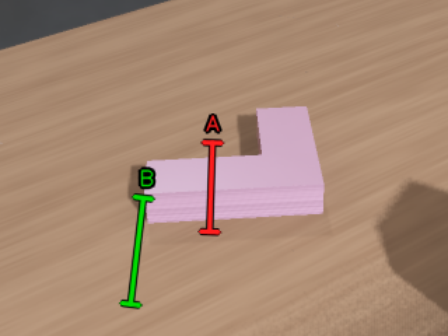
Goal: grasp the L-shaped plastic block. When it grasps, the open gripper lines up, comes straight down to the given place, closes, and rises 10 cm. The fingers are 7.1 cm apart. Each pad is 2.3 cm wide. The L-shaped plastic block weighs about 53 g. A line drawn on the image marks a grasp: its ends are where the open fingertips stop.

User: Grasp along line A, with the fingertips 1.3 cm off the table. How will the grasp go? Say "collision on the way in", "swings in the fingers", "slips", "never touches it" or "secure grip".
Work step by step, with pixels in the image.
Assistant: Open fingertips: (212, 142) and (209, 231)
Way in: clear.
The fingers overlap it by 0.4 cm from their tips.
Width at the pads: 2.7 cm
Once gripped, the pads press on it head-on.
Weight: about 53 g
Center of mass: (252, 171), 2.4 cm horizontally from the middle of where it's gripped
The pads can hold that.
Answer: secure grip
